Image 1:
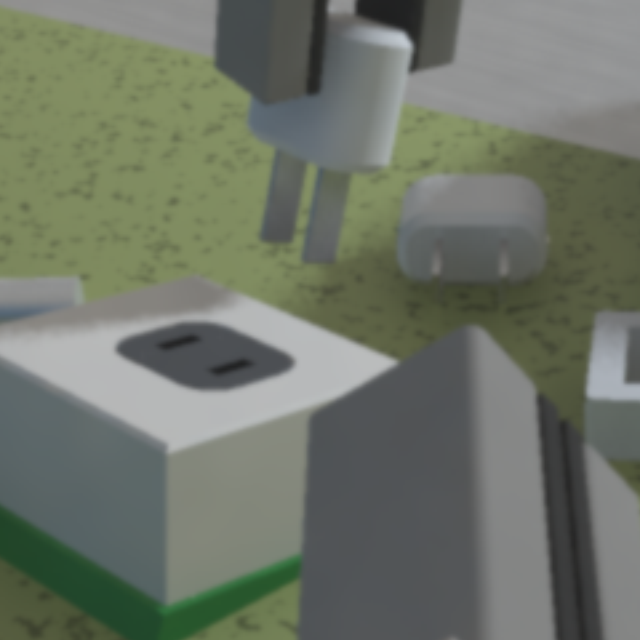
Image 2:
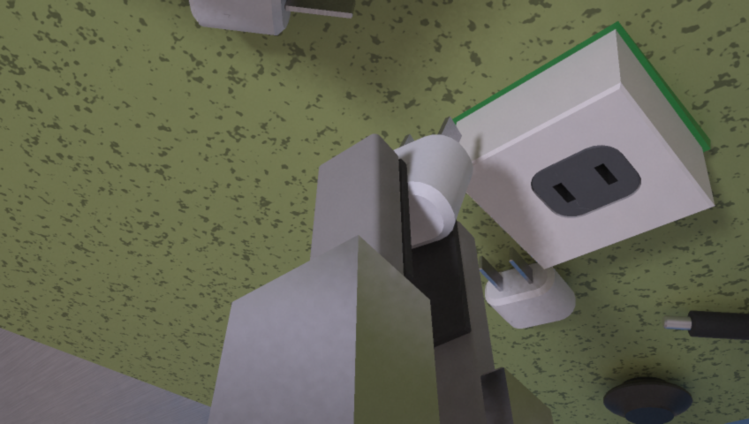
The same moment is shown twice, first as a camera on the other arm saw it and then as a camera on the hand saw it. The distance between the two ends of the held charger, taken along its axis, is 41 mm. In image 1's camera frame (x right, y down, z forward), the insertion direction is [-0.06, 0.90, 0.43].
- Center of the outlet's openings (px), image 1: (204, 354)
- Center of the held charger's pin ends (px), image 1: (296, 253)
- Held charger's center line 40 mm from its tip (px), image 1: (339, 23)
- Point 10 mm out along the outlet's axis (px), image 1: (205, 293)
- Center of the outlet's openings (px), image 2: (584, 183)
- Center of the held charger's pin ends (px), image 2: (433, 135)
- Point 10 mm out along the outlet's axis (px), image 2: (585, 209)
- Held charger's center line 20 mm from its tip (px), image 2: (413, 175)
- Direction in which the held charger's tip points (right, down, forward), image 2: [0.31, -0.58, 0.75]
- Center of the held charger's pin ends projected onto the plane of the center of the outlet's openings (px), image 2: (435, 128)
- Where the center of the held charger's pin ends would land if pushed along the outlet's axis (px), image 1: (295, 268)
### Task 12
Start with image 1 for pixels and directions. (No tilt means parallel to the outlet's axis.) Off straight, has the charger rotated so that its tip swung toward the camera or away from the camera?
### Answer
Toward the camera
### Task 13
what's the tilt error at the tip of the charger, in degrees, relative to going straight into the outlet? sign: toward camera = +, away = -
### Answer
+6°
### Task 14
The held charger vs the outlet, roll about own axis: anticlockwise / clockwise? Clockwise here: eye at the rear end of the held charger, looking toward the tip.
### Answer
Clockwise
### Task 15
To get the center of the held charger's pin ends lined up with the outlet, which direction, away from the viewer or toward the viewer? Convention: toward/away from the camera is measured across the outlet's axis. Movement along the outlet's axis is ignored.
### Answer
Toward
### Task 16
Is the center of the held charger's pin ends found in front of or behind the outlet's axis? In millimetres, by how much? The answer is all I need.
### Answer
Behind, 42 mm
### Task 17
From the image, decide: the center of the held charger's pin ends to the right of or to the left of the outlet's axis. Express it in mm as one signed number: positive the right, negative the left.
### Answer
+15
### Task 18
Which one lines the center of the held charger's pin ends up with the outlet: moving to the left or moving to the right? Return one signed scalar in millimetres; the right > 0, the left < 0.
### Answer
-15
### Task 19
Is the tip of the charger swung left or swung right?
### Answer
It's swung left.
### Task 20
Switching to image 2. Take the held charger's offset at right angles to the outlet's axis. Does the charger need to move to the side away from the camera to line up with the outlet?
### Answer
Yes
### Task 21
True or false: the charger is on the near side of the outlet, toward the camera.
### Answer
True
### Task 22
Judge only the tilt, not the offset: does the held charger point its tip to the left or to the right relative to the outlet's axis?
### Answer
Right
